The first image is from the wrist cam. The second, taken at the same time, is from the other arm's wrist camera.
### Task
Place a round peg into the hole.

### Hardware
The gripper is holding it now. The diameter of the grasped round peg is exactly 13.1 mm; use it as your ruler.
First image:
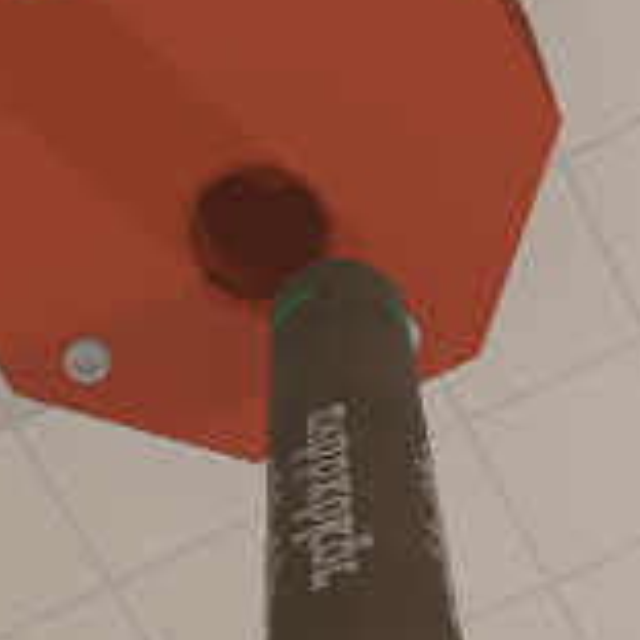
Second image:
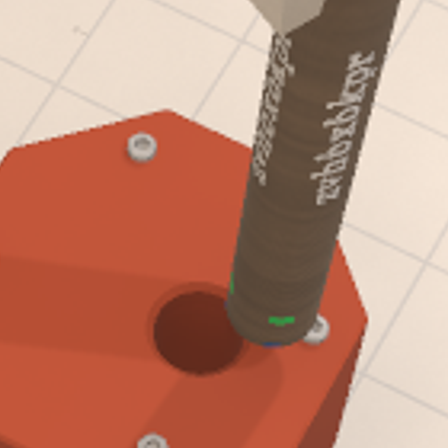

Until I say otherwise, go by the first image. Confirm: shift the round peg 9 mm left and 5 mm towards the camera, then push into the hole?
No. Swing the round peg's tail end 2 degrees left, pivoting on its tip. Then make that move, and push it straight in.
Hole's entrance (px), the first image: (256, 239)
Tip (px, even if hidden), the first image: (338, 321)
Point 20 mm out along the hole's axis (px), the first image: (243, 311)
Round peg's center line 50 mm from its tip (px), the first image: (356, 561)
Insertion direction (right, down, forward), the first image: [0.00, -0.32, 0.95]
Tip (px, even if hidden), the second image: (271, 309)
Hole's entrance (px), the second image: (199, 328)
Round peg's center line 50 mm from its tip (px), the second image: (318, 92)
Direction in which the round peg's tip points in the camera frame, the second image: [-0.04, 0.35, 0.93]
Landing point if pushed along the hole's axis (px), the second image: (267, 332)
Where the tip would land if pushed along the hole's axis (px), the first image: (339, 298)
